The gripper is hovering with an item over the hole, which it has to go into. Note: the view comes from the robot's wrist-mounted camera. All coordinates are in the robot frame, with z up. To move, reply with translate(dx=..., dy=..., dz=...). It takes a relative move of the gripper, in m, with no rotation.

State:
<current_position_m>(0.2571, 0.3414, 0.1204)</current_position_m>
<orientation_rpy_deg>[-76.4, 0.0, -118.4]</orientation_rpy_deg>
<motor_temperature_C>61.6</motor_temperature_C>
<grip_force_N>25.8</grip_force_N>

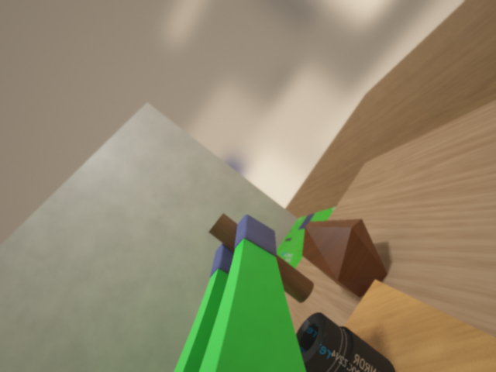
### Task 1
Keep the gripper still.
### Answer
translate(dx=0.0000, dy=0.0000, dz=0.0000)
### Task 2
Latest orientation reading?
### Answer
[-76.4, 0.0, -118.4]
